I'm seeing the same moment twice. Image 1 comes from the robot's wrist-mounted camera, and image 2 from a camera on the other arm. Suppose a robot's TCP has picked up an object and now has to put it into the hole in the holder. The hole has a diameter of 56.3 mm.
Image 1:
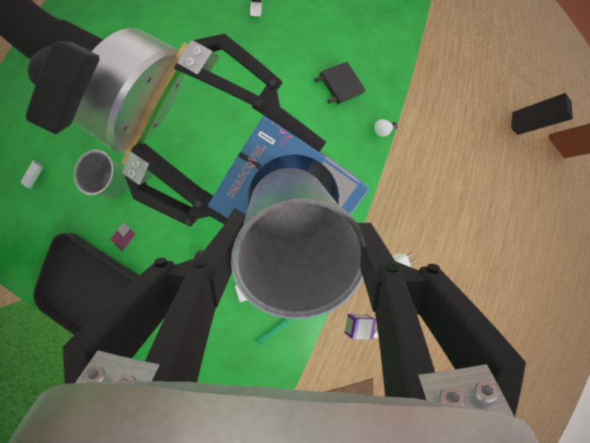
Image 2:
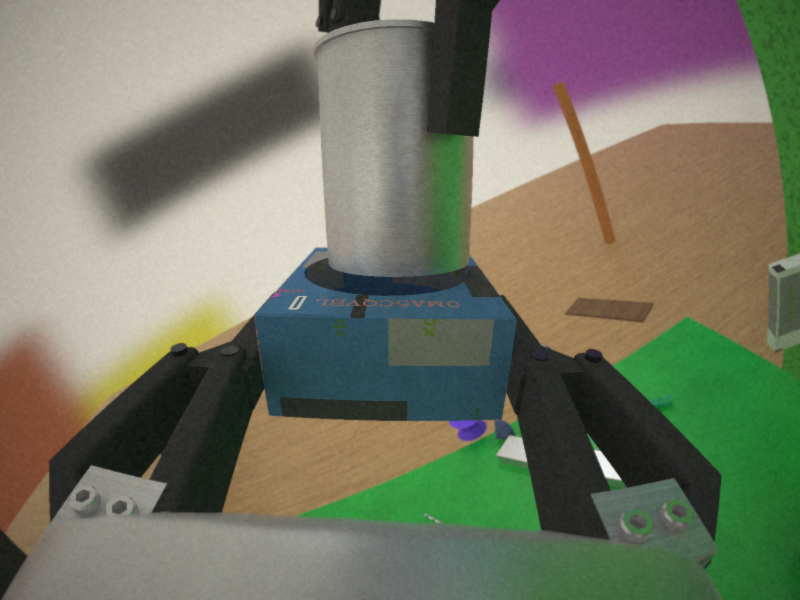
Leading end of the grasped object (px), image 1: (289, 206)
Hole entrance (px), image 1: (293, 200)
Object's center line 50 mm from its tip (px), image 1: (296, 241)
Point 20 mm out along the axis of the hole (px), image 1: (294, 210)
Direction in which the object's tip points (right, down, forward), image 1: [-0.08, -0.36, 0.93]
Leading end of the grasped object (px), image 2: (398, 260)
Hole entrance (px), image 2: (387, 269)
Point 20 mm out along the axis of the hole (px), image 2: (387, 210)
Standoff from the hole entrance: 3.4 mm
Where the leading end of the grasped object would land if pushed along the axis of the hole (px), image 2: (398, 269)
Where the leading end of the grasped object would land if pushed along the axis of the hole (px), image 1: (289, 204)
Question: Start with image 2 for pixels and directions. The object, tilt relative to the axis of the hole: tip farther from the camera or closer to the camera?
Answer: Closer
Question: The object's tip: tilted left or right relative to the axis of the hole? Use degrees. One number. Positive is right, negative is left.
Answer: 1
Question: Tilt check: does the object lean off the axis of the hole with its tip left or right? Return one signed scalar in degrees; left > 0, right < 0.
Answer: -1
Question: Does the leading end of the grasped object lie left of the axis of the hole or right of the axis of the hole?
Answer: Right
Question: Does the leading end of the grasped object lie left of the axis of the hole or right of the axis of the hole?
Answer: Right
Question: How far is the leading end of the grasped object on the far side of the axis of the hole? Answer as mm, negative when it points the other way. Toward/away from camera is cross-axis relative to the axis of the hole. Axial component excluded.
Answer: -0.7
